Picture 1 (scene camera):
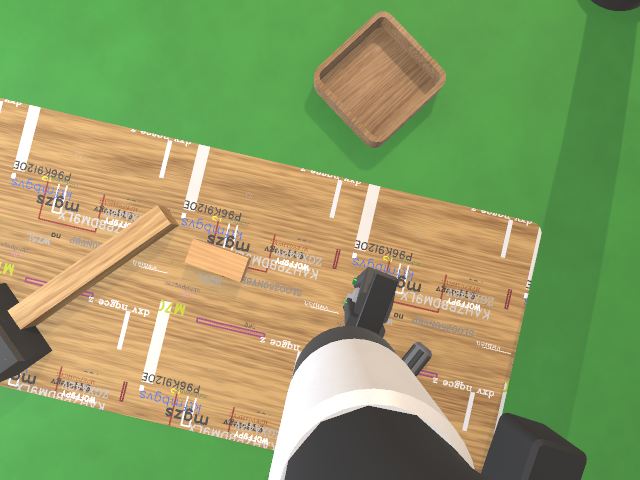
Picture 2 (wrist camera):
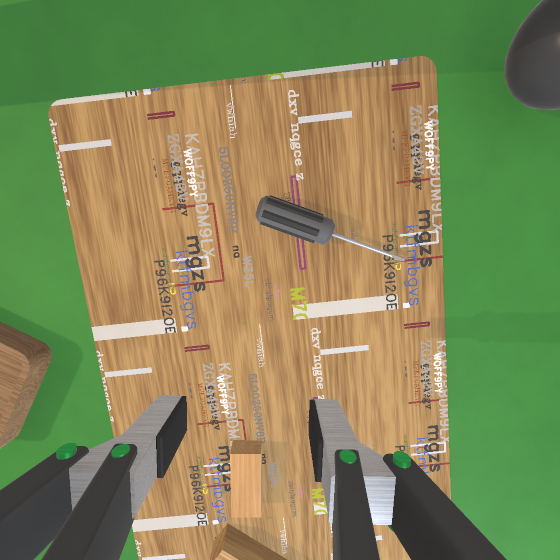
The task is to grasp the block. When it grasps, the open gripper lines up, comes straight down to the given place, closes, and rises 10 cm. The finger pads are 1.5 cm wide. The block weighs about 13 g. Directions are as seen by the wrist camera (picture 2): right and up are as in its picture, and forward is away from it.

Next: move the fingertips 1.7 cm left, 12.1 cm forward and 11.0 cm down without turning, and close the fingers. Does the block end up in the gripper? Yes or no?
Yes

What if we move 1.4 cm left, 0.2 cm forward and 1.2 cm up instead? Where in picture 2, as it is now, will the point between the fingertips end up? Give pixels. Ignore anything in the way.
[215, 382]

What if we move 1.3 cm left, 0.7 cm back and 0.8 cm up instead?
[210, 401]
